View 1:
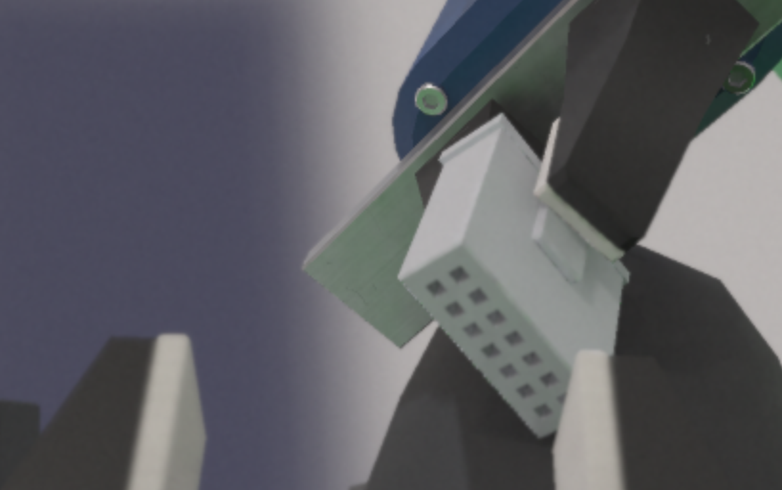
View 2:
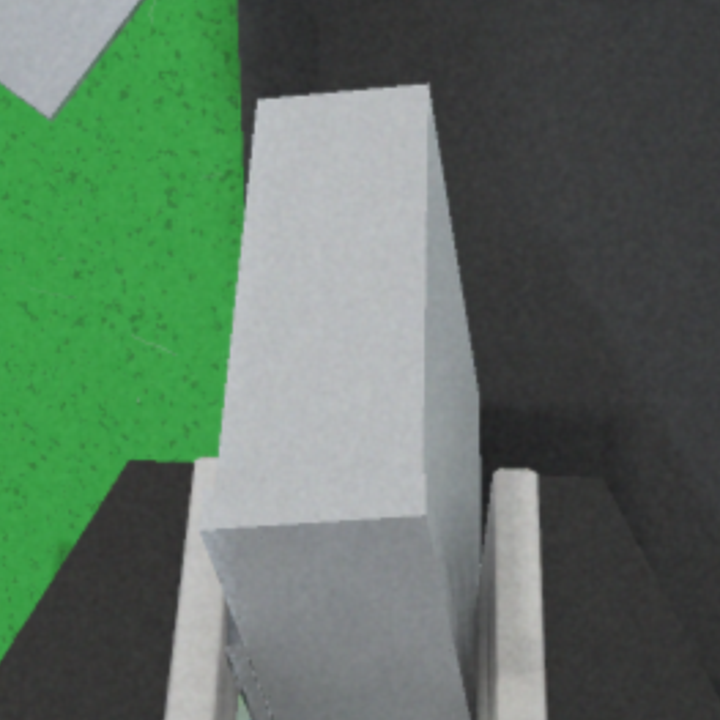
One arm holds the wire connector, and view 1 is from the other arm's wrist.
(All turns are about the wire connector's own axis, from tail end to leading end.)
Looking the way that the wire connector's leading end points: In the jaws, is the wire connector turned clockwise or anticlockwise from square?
anticlockwise
